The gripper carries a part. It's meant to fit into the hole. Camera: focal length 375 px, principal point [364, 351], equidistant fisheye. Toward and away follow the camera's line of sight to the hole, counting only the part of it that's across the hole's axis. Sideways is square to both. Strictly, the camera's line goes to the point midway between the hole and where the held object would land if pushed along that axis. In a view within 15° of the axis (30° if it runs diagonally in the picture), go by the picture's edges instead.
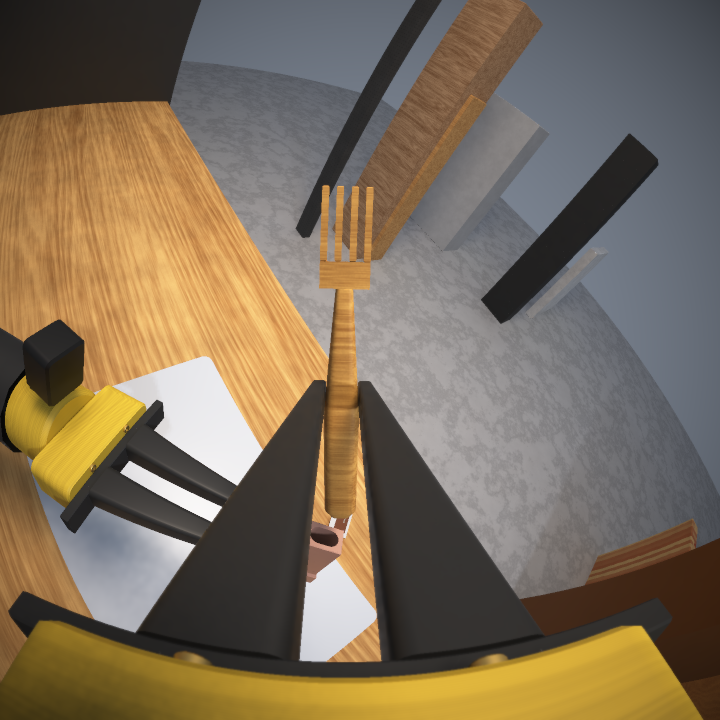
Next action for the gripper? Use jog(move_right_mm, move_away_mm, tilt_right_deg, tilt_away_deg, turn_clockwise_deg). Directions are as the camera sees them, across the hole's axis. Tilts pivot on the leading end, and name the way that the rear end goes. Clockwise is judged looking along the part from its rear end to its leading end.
jog(2.2, -1.7, 32, -4, 1)
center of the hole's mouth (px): [324, 536]
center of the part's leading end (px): [340, 515]
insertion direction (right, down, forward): [-0.46, 0.72, 0.52]
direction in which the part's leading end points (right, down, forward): [-0.04, 0.97, 0.26]
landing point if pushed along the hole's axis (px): [323, 531]
